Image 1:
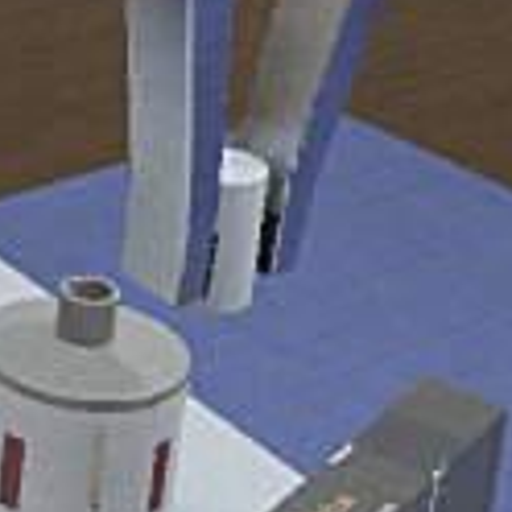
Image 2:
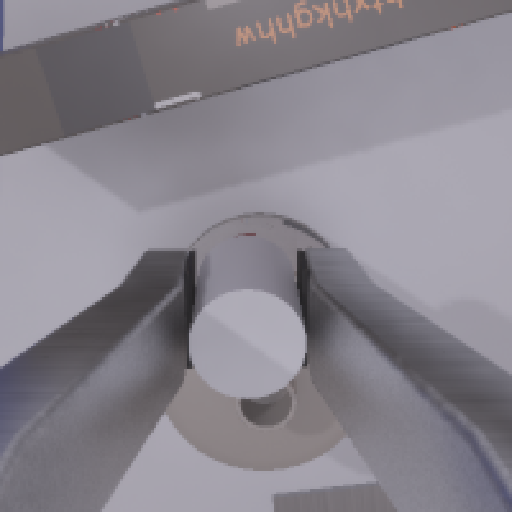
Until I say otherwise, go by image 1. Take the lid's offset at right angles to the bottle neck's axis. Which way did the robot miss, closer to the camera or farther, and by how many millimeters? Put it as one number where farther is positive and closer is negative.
-18.4 mm
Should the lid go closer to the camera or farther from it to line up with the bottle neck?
Farther
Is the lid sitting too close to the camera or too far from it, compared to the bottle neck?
Too close
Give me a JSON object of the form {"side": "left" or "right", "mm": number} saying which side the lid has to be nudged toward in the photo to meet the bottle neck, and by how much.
{"side": "left", "mm": 26.6}
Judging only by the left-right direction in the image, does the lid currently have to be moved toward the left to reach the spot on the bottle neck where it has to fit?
Yes
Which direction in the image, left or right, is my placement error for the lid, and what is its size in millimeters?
Right, 26.6 mm
